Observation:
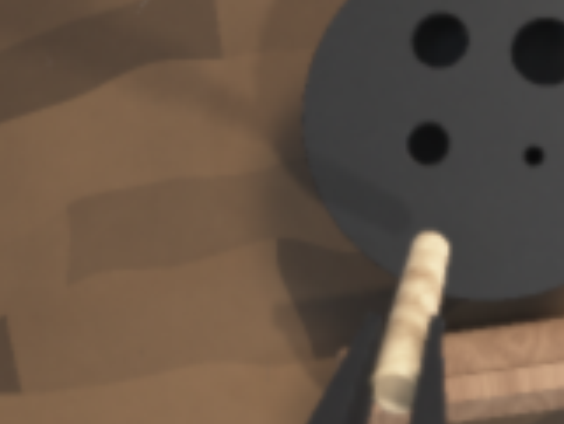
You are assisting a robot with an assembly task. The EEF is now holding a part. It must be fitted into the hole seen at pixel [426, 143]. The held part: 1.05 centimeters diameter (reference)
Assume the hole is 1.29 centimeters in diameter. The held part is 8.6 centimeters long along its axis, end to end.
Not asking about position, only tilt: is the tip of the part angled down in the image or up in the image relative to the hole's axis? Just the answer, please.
up
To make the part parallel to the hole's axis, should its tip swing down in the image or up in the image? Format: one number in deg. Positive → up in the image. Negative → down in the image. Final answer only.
-16
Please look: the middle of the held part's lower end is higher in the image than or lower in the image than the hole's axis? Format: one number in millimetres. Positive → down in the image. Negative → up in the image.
32
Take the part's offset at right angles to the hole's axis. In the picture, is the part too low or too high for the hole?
It's too low in the picture.
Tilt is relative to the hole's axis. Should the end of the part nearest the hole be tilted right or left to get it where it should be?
right
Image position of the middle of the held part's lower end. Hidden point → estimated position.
(430, 248)
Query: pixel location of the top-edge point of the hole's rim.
(426, 122)
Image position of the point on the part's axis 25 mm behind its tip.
(422, 279)
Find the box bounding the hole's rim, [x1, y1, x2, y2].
[405, 122, 447, 164]
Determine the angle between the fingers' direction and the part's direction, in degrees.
0
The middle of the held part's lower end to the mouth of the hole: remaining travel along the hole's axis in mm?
Hard to tell from nearly end-on: roughly 5 to 30 mm. A look from the side would settle it.
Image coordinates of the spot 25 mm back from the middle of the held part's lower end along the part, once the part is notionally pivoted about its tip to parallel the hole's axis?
(418, 252)
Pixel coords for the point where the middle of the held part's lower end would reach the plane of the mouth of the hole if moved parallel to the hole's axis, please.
(435, 247)
